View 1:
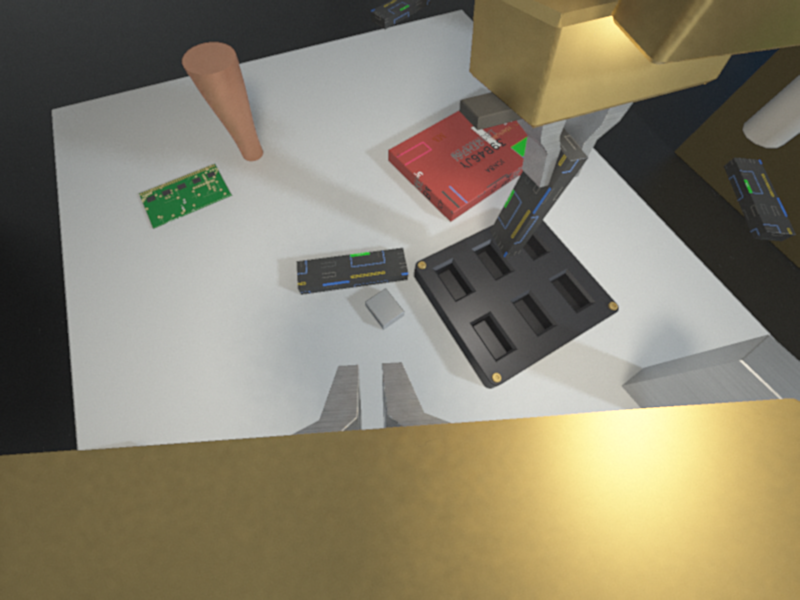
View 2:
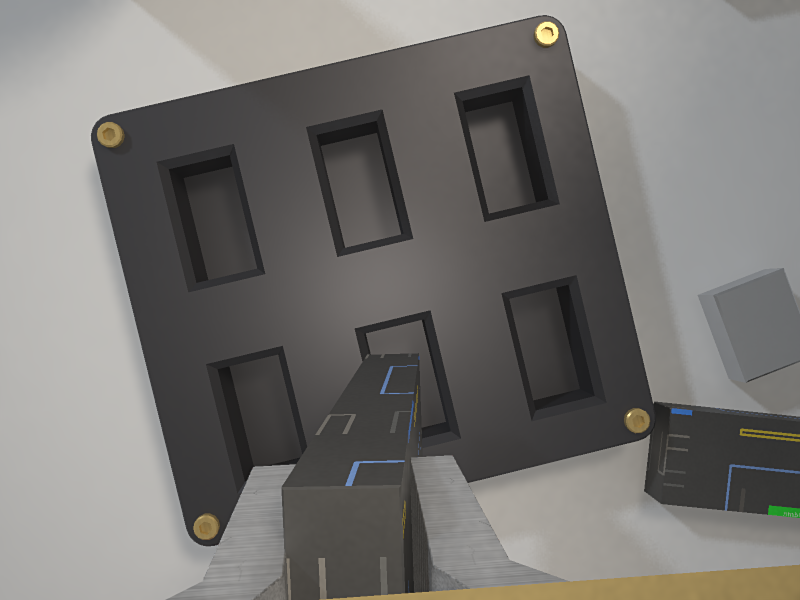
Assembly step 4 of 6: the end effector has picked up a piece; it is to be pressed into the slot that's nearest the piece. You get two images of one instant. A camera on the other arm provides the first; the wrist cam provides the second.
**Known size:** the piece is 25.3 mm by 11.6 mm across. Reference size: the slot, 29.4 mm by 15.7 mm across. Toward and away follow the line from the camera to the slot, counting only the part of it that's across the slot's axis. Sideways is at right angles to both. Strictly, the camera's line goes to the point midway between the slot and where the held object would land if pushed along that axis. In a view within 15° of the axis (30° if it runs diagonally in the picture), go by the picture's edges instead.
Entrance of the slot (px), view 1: [493, 259]
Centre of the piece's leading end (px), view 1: [503, 242]
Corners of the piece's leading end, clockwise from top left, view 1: [489, 231], [502, 228], [517, 254], [504, 257]
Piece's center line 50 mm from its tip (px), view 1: [533, 195]
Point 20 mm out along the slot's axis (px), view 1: [501, 246]
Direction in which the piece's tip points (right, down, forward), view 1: [-0.08, 0.48, 0.87]
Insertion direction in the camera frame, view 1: [-0.03, 0.41, 0.91]
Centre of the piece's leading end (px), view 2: [395, 409]
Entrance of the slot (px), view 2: [407, 383]
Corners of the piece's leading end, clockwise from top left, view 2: [367, 354], [419, 353], [422, 464], [371, 465]
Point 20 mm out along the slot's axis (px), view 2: [411, 395]
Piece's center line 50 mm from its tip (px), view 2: [377, 483]
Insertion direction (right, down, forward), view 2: [-0.03, -0.01, 1.00]
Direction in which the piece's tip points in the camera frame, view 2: [0.05, -0.07, 1.00]
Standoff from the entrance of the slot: 1.92 cm
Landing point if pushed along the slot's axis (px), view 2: [393, 397]
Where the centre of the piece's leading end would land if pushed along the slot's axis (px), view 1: [495, 255]
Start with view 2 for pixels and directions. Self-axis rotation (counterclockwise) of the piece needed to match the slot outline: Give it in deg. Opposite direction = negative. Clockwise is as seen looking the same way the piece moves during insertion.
11
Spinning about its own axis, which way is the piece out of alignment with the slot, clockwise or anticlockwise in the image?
It's out clockwise.
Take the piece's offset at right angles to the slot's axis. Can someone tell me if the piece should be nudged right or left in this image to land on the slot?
It should be nudged right.
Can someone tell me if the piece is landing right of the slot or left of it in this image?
It's landing left of it.
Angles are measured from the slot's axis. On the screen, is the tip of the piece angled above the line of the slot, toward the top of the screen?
Yes
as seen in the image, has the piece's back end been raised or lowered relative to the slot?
it's been lowered.
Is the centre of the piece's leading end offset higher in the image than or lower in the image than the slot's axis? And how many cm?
Lower, 0.33 cm
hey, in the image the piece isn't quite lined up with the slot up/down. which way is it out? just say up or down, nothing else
down
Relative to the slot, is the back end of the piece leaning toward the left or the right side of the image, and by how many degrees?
Toward the left side, 4 degrees
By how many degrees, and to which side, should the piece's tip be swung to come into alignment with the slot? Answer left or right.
4 degrees, left
